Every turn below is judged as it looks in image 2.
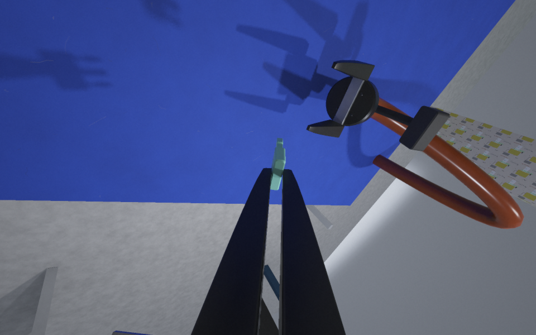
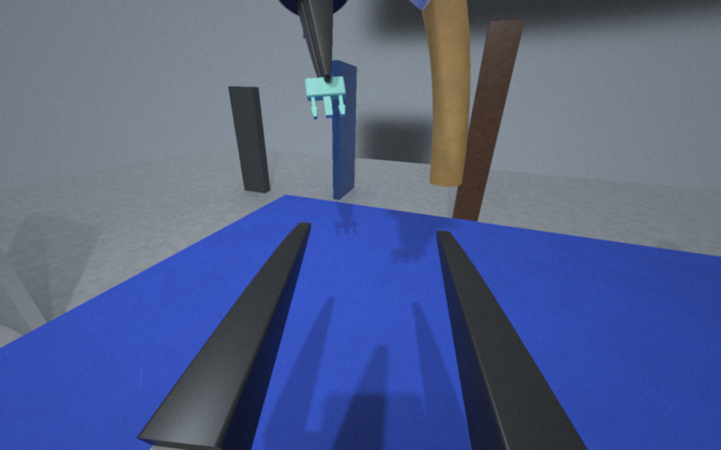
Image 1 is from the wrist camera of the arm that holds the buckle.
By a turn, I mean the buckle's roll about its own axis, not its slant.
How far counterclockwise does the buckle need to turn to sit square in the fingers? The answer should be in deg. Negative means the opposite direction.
-7
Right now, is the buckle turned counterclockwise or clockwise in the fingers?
counterclockwise
